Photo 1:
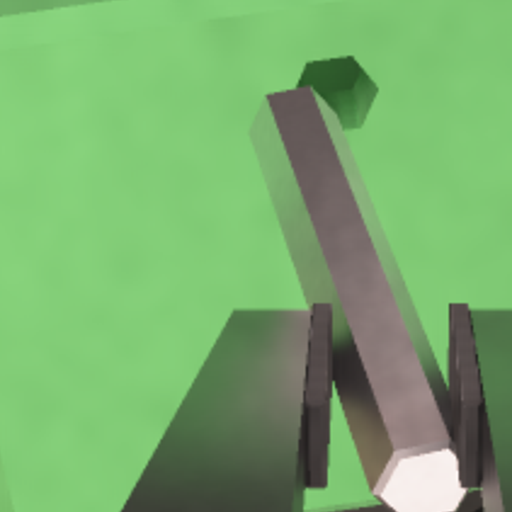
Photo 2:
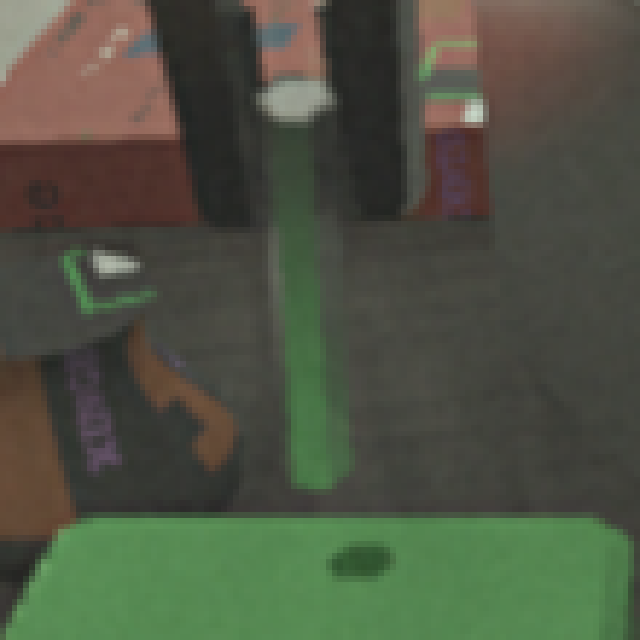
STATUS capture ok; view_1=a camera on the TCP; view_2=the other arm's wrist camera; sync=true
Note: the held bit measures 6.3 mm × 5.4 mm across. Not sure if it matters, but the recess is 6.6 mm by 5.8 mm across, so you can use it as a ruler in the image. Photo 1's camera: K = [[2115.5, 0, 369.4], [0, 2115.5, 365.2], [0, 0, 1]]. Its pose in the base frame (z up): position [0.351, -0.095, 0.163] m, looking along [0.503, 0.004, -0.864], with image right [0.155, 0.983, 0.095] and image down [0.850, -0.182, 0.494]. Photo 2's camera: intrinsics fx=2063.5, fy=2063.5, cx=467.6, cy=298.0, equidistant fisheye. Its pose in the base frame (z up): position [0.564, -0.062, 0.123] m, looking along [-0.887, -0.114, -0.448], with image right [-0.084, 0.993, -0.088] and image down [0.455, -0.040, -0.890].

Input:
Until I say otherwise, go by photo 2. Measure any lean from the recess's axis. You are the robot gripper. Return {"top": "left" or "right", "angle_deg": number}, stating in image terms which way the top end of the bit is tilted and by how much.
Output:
{"top": "right", "angle_deg": 4}
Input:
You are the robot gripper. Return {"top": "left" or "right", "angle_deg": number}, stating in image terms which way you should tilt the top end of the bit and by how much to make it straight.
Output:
{"top": "left", "angle_deg": 4}
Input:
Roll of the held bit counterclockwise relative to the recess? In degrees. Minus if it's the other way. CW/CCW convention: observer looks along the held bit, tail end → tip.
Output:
0
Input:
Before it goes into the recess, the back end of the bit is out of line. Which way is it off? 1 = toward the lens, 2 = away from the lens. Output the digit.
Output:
1
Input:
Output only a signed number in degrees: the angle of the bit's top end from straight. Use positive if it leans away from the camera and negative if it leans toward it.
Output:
-11
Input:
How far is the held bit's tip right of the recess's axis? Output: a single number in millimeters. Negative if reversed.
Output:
-2.8
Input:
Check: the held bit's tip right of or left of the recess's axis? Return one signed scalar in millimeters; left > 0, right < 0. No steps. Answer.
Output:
2.8
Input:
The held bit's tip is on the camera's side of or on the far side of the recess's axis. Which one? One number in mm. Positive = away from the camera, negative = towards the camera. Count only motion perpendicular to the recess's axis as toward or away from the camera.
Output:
2.9
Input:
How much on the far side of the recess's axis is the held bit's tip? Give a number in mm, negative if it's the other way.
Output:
2.9
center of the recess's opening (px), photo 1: (334, 95)
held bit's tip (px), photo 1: (291, 120)
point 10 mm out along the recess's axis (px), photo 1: (346, 150)
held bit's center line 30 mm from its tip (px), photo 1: (390, 386)
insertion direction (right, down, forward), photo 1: [-0.09, -0.49, 0.86]
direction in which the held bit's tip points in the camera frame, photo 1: [-0.22, -0.61, 0.76]
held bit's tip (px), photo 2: (317, 470)
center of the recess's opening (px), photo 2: (361, 562)
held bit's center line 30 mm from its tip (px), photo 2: (302, 191)
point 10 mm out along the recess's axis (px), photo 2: (348, 468)
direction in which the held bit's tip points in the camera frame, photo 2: [0.00, 0.80, 0.60]
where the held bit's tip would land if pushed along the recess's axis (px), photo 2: (328, 548)
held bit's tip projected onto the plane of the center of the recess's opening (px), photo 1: (284, 74)
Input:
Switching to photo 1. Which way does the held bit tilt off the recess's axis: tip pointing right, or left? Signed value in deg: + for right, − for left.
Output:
-6
